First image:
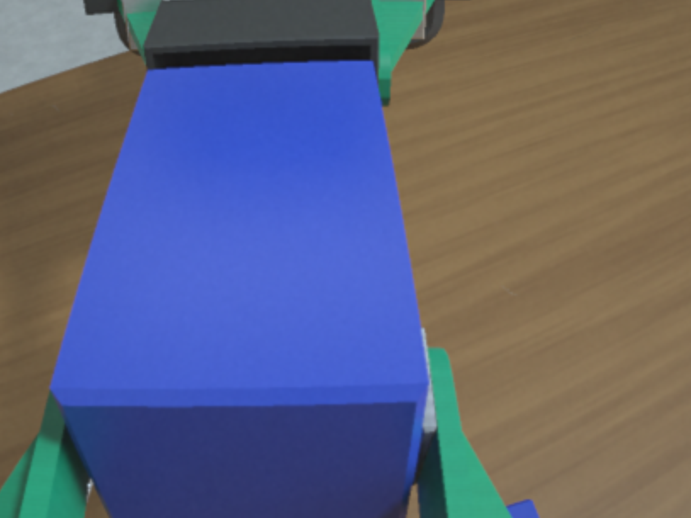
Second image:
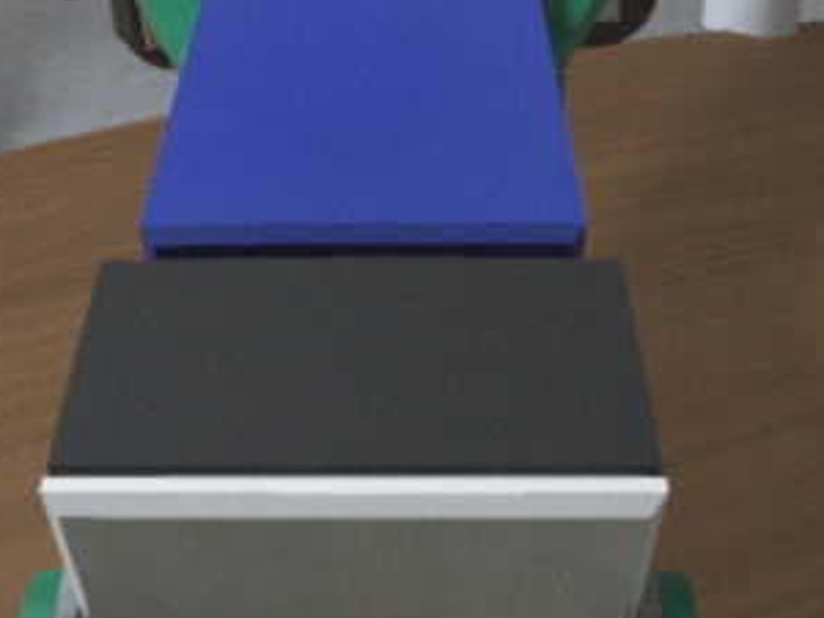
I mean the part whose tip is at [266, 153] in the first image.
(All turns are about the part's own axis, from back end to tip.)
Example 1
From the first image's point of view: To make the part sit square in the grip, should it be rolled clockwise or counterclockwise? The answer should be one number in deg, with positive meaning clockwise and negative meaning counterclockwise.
4
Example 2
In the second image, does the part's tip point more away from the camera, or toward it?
toward
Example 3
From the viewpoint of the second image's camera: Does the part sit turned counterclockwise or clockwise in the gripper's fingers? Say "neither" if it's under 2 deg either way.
clockwise
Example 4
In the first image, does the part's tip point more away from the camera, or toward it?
away
